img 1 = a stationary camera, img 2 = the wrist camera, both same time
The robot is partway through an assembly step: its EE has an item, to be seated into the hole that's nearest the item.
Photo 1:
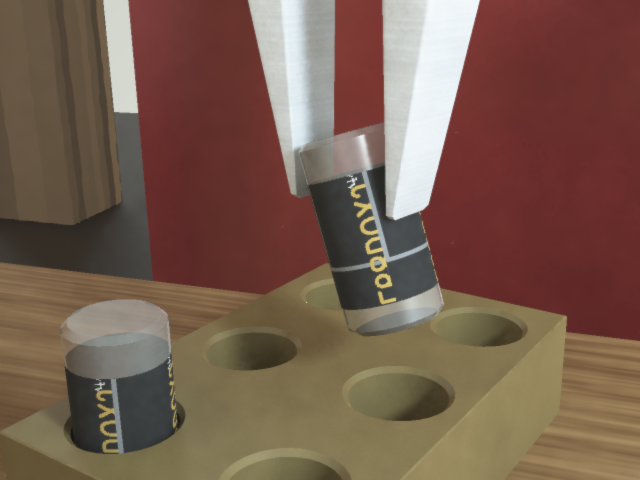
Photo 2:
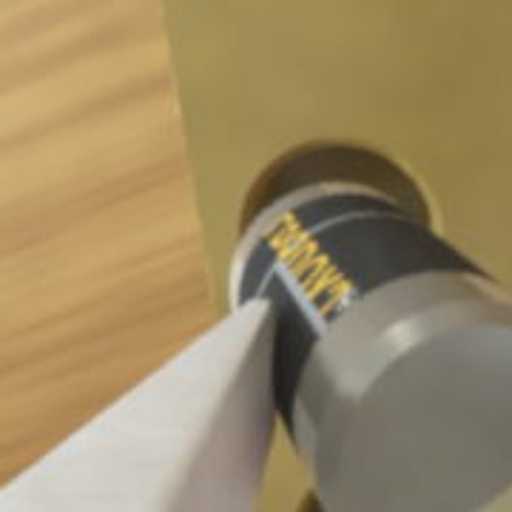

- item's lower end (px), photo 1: [396, 321]
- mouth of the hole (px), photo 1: [398, 391]
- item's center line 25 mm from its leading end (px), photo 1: [376, 245]
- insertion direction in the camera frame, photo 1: [0.02, 0.95, 0.32]
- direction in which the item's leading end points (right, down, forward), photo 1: [0.27, 0.96, 0.11]
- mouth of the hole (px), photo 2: [341, 237]
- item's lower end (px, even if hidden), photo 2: [329, 278]
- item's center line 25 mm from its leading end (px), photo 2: [372, 332]
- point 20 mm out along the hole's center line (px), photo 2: [331, 273]
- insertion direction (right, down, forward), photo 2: [0.00, -0.23, 0.97]
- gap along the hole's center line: 25.3 mm
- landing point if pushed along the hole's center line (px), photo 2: [341, 232]
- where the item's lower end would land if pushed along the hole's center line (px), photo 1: [395, 392]
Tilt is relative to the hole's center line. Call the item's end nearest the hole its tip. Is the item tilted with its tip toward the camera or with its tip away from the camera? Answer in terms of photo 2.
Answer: It's tilted 6° with its tip away from the camera.
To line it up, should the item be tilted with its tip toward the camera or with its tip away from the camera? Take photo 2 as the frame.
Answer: Tilt it 6° with its tip toward the camera.
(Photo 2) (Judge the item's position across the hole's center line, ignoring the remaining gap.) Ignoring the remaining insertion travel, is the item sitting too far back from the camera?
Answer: No.
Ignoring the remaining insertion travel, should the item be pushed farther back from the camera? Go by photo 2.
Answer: Yes.
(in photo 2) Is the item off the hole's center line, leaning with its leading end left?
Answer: yes
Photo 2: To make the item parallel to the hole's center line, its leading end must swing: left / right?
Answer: right
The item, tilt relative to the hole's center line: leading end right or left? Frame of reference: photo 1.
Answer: right
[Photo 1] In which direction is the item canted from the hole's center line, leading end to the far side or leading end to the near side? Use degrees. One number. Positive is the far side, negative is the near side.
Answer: -11
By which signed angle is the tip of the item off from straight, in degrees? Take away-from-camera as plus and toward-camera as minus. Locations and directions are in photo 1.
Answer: -11°
